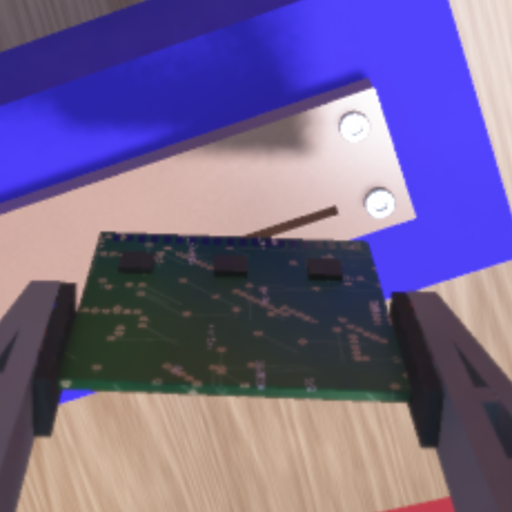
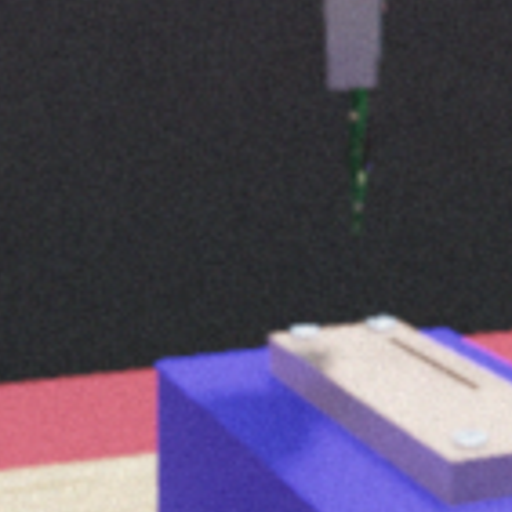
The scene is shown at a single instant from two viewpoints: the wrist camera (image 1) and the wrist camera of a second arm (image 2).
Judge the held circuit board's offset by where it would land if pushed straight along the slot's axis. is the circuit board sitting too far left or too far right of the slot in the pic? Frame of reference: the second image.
too far left
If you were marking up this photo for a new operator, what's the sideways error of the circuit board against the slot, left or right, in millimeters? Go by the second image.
Left, 12.9 mm
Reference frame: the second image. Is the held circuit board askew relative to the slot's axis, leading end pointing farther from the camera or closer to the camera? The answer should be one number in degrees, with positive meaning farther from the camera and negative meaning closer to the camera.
+1.5
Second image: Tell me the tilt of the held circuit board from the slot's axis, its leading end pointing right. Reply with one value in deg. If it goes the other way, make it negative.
+0.1
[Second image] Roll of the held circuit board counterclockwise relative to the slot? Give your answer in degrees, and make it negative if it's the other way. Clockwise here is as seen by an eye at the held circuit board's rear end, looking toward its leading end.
-21.3
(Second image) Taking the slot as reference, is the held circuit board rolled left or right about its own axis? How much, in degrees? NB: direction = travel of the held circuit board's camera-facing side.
Left, 21.3°
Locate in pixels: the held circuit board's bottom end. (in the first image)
(233, 240)
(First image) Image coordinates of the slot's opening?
(227, 245)
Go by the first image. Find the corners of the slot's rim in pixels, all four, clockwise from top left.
(117, 277), (335, 204), (339, 214), (121, 285)
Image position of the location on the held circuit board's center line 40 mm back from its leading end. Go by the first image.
(234, 364)
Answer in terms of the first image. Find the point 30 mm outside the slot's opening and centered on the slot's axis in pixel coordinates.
(231, 319)
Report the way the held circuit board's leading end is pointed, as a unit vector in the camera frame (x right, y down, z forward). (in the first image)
[0.03, -0.30, 0.95]
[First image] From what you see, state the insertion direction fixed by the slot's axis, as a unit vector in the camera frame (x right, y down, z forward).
[0.00, -0.30, 0.95]
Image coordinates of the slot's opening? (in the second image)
(431, 362)
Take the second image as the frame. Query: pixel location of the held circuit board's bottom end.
(359, 212)
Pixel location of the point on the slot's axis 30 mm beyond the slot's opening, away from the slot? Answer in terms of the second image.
(430, 198)
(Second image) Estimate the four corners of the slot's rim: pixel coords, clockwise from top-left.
(385, 339), (394, 337), (484, 388), (473, 390)
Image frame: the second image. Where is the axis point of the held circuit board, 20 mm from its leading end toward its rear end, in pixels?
(358, 102)
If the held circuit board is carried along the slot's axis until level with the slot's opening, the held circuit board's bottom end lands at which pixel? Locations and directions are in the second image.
(360, 364)
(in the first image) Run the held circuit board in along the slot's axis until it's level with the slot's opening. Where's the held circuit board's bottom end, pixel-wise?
(229, 181)
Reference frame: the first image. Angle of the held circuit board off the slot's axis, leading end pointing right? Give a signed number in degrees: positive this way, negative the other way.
+1.5
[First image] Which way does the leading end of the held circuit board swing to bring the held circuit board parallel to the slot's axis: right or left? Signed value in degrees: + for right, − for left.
-1.5
